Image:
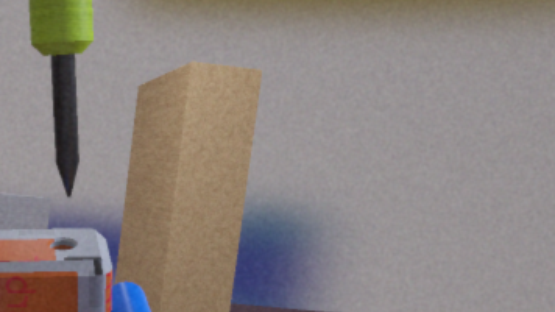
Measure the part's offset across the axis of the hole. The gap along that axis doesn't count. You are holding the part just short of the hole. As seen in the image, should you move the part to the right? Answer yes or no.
No
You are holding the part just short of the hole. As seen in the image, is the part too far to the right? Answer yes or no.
Yes
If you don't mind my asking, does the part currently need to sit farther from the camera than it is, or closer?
farther
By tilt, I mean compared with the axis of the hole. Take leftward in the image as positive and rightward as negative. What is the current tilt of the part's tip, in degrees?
-2°
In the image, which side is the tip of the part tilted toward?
Right
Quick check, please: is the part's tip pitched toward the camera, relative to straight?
Yes
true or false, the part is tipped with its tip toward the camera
true
